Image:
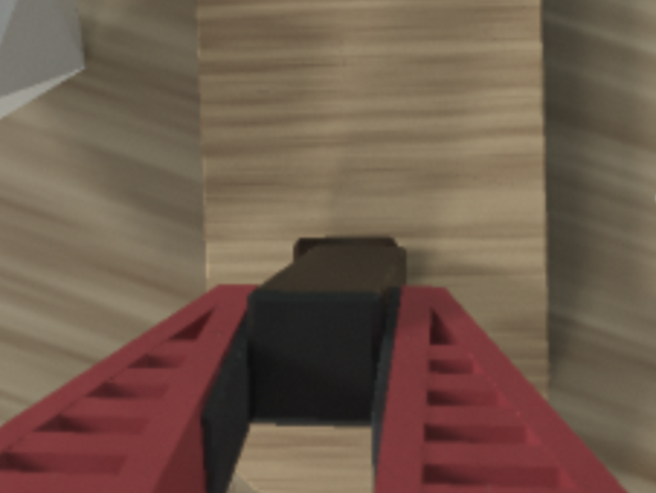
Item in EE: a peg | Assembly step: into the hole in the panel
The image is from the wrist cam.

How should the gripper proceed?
Tilt the peg's rear end 3° toward the bottom of the picture, pivoting on its tip. Move the peg 2.3 mm to the left. Then slide it straight in.

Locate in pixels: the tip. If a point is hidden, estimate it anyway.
[359, 291]

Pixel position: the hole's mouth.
[346, 288]

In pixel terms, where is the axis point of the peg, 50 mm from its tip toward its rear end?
[318, 352]

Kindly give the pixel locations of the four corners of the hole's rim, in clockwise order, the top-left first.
[292, 237], [397, 235], [400, 340], [296, 340]

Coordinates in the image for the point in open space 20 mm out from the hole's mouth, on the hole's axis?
[332, 316]

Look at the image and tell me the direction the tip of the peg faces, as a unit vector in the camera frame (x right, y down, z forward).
[0.12, -0.01, 0.99]

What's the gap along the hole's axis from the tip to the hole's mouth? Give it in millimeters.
Hard to tell when looking along the axis: probably 0 to 18 mm. A look from the side would help.

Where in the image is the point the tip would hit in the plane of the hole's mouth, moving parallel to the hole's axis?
[361, 288]

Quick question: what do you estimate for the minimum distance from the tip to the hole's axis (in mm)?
2.3 mm
